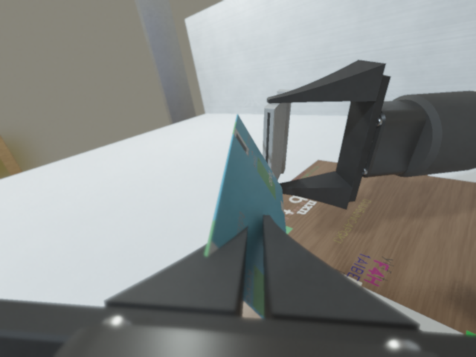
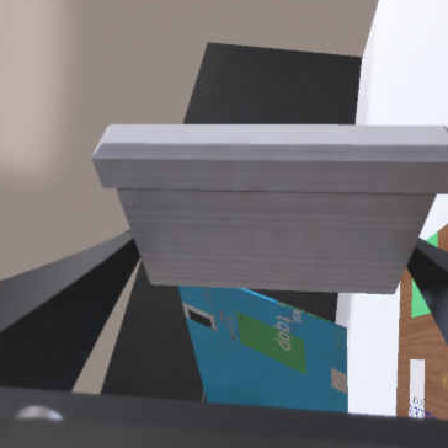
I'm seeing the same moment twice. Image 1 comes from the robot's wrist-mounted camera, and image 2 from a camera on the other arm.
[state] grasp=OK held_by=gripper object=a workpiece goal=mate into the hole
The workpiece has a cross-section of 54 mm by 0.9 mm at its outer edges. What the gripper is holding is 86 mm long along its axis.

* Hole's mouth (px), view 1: x=266, y=157
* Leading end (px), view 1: x=261, y=154
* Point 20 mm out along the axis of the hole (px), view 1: x=257, y=173
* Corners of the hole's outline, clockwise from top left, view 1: x=267, y=113, x=270, y=113, x=266, y=194, x=264, y=193
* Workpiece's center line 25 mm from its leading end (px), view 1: x=261, y=181
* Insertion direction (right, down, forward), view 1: [0.36, -0.49, 0.79]
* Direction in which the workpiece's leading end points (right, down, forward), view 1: [0.08, -0.60, 0.80]
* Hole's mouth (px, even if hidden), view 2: x=269, y=279
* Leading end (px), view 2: x=247, y=290
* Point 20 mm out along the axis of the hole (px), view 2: x=268, y=316
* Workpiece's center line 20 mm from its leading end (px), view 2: x=255, y=342
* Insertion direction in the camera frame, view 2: [-0.06, -0.75, -0.66]
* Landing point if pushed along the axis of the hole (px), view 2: x=246, y=273
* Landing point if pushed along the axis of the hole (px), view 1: x=265, y=148
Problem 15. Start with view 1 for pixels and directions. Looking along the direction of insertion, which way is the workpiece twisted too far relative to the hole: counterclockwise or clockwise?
counterclockwise
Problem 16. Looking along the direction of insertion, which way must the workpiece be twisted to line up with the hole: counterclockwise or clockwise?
clockwise
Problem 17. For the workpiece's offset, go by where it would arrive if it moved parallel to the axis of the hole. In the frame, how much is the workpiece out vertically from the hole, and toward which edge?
6 mm, toward the top edge
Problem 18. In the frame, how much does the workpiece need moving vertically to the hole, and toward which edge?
6 mm, toward the bottom edge
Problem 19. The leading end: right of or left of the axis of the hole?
Left
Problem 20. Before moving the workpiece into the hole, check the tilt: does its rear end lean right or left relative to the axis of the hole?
Right
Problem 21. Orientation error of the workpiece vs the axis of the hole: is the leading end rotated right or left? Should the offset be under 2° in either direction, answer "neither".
Left
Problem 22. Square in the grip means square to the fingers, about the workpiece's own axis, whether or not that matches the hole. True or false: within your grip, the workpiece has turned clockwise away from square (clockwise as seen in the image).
False
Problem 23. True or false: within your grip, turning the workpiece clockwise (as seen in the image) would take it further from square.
False
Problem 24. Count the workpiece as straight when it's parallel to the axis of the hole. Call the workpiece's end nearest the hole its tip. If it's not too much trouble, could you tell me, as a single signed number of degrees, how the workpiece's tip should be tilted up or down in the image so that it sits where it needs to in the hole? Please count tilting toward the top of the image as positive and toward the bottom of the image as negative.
-5°
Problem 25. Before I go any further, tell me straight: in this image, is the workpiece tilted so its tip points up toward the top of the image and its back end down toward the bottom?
Yes
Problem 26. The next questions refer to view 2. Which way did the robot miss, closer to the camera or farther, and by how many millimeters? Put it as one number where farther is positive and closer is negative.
+2 mm
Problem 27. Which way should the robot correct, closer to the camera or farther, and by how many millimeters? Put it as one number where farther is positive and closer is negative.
-2 mm
